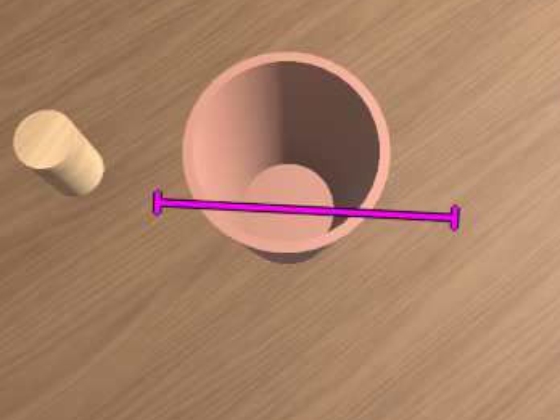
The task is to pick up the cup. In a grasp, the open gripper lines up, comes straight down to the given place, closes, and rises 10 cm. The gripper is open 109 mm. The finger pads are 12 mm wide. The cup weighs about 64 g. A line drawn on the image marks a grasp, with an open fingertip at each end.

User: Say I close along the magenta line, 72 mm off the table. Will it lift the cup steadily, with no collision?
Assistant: Yes.
